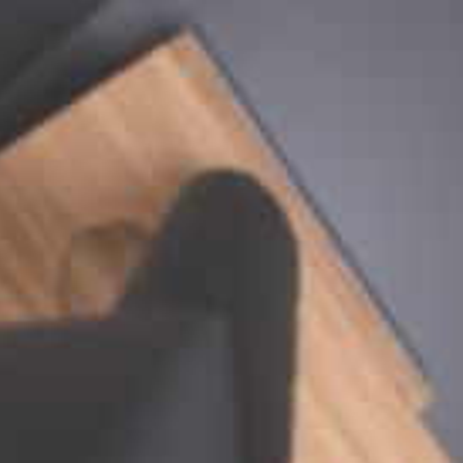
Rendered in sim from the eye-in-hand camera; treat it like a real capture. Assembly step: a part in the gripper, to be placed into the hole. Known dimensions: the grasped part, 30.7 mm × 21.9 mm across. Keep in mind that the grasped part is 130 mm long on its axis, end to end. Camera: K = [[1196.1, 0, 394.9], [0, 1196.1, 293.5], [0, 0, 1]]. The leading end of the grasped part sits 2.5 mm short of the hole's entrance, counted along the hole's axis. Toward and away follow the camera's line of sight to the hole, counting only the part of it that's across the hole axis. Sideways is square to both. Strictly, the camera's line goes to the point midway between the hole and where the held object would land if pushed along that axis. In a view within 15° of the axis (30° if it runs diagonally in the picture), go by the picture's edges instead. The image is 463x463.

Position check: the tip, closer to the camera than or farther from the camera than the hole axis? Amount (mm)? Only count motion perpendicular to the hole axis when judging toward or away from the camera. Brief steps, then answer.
Tip at x=233, y=257, hole at x=145, y=313
Gap along the axis ≈ 2.5 mm
Pushed straight in, it lands at x=234, y=253
Its miss has a component of 86.0 px closer to the camera
Scale that way ≈ 5.69 px/mm
Offset = 86.0 / 5.69 = 15.1 mm
So: 15.1 mm closer
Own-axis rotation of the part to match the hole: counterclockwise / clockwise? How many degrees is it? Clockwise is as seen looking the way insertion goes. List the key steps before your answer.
Across its tip, its midline runs from x=170, y=270 to x=297, y=243
Matched to the hole, that would run from x=180, y=291 to x=288, y=222
So it's rolled about 21° clockwise
So: 21 degrees counterclockwise
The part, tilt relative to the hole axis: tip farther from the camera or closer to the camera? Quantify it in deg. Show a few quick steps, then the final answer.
If it were straight, the part would be seen about 14° from end-on
It's seen about 14° from end-on
Its back end leans 14 - 14 = 0°
So: 0 degrees
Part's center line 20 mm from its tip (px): x=225, y=288
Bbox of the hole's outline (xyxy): [60, 223, 228, 399]
